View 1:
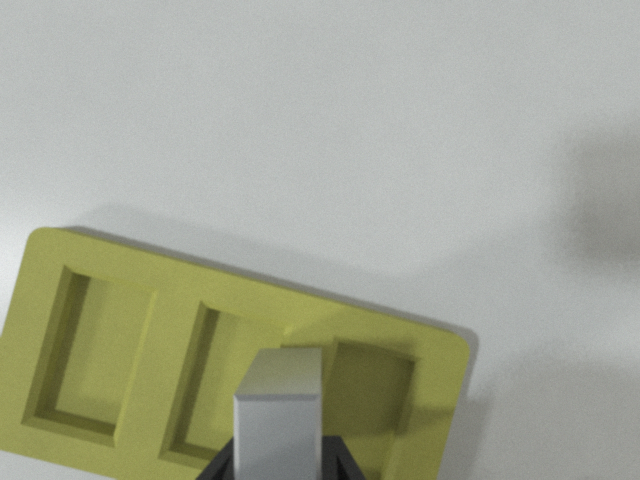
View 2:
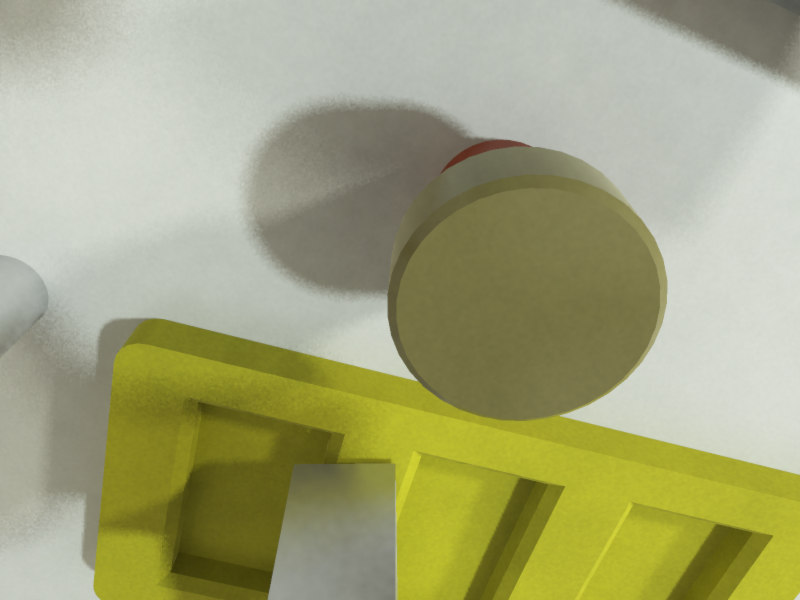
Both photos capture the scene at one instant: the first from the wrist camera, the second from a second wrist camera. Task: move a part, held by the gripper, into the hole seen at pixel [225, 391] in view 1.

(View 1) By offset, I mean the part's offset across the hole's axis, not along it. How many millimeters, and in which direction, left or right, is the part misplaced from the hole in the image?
18.4 mm, right
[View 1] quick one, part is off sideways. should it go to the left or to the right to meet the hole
to the left
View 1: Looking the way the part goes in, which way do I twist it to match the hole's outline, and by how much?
Clockwise, 16°
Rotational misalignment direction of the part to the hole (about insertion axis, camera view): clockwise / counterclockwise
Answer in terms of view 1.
counterclockwise
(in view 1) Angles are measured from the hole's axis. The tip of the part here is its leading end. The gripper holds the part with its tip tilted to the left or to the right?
The tip is tilted to the right.
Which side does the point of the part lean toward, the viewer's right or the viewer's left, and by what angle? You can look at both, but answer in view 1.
The viewer's right, 2°
